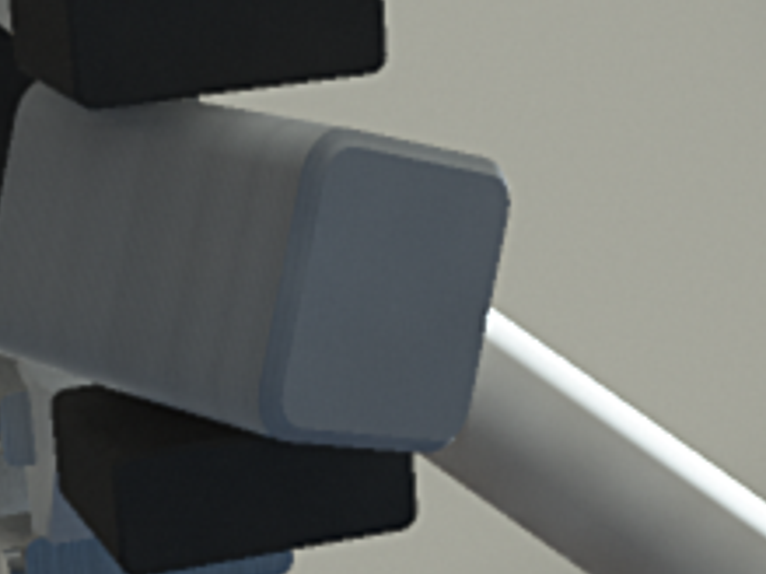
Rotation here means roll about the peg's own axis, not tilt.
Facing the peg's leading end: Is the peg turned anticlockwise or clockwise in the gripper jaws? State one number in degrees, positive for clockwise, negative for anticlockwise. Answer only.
19

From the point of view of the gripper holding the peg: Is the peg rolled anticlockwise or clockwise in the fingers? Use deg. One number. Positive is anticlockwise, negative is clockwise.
19

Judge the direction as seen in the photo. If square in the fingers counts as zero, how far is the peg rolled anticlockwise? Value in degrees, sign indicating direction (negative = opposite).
-19

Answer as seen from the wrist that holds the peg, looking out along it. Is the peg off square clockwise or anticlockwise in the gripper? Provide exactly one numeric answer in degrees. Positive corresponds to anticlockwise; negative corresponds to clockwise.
19
